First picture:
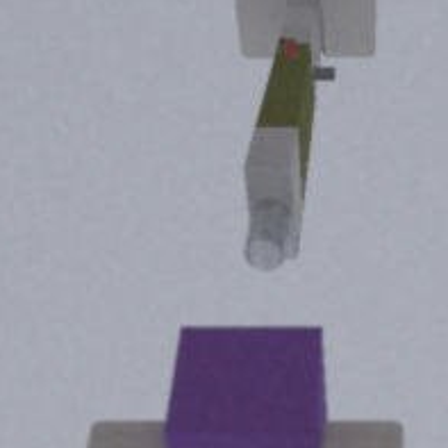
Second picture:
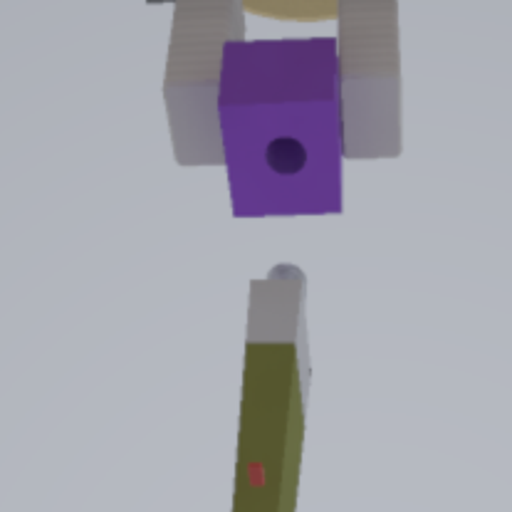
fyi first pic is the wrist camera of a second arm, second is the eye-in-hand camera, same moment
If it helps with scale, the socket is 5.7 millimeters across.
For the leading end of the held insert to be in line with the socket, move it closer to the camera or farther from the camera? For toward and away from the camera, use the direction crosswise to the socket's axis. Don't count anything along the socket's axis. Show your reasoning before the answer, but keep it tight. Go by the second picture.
The second picture: tip at x=286, y=279, socket at x=285, y=156
The first picture: tip at x=264, y=255, socket at x=252, y=374
Let g be the gap along the axis, d the offset away from the second picture's camera, and s the offset to the right in the second picture
s ≈ 0.8 mm
In the second picture it looks 14.5 mm out along the axis: 0.53 g + 0.85 d = 14.5
In the first picture it looks 15.4 mm out along the axis: 0.72 g - 0.67 d - 0.2 s = 15.4
Solving: g = 23.7 mm, d = 2.3 mm
So: closer
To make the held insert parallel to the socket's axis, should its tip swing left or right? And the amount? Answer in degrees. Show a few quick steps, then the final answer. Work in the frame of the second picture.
Tip at x=286, y=279
30 mm back along its center line: x=269, y=453
If it were straight, that would be at x=280, y=445
The difference has a component of 10.0 px left
At about 8.75 px/mm, that's 10.0 / 8.75 = 1.1 mm
Its back end leans asin(1.1 / 30) = 2° that way, so its tip points right
So: 2 deg left
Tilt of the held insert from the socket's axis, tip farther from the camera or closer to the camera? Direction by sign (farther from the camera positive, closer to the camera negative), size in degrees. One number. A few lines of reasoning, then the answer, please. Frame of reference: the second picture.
Tip at x=286, y=279
30 mm back along its center line: x=269, y=453
If it were straight, that would be at x=280, y=445
The difference has a component of 8.4 px farther from the camera
At about 6.37 px/mm, that's 8.4 / 6.37 = 1.3 mm
Its back end leans asin(1.3 / 30) = 2° that way, so its tip points closer to the camera
So: -2
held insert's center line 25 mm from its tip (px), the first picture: x=283, y=148
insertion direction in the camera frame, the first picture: [-0.01, 0.78, -0.63]
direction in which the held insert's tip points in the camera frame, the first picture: [-0.06, 0.75, -0.65]
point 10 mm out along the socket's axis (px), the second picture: x=284, y=199
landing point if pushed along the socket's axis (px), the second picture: x=290, y=170
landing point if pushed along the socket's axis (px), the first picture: x=250, y=387
